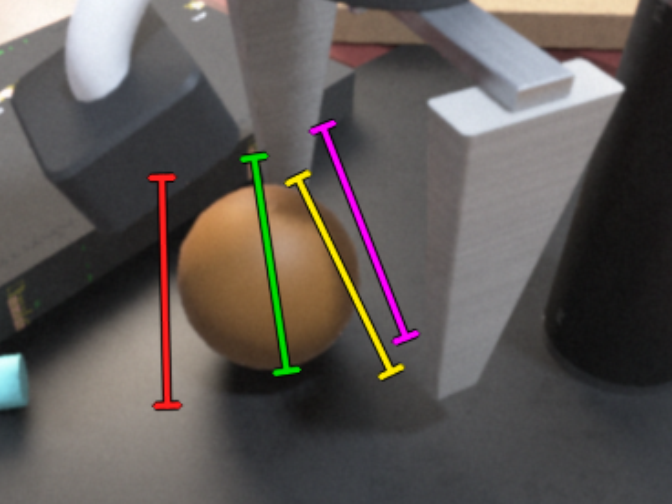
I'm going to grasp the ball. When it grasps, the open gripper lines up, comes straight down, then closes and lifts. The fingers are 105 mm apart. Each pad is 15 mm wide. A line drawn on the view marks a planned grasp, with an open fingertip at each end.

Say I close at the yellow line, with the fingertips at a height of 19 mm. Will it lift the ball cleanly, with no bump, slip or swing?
No
